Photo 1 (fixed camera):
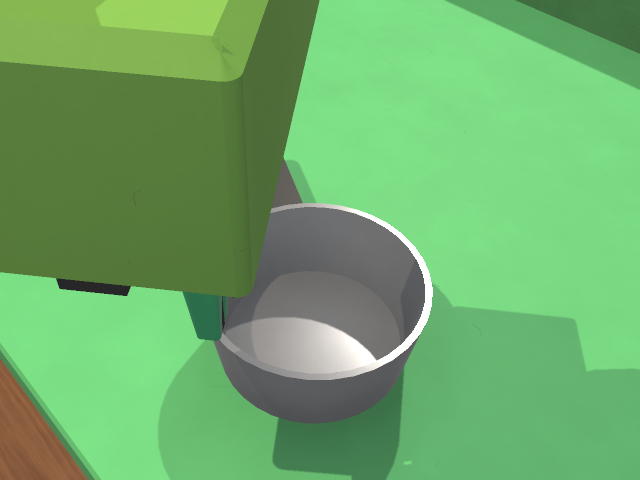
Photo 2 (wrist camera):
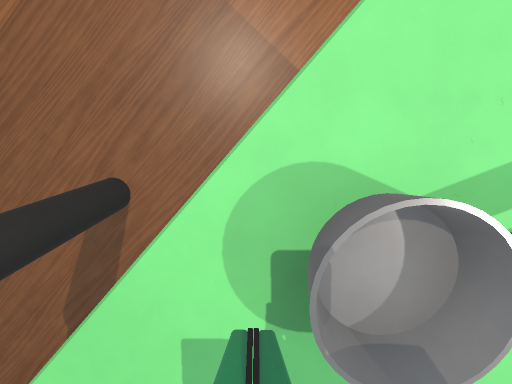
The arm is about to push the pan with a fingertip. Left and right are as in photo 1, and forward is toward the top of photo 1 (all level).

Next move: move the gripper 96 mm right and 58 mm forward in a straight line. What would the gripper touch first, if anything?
Nothing
